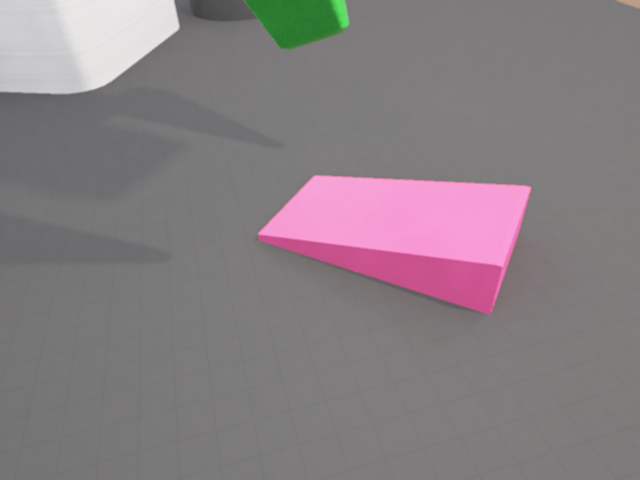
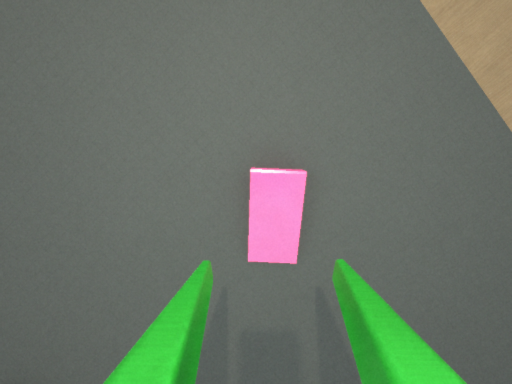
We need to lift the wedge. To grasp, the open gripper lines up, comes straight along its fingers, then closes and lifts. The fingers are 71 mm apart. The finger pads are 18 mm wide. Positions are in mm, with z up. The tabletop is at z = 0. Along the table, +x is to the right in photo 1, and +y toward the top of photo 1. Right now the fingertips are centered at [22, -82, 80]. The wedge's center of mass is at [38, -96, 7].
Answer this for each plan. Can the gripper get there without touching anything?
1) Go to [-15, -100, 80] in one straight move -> Yes
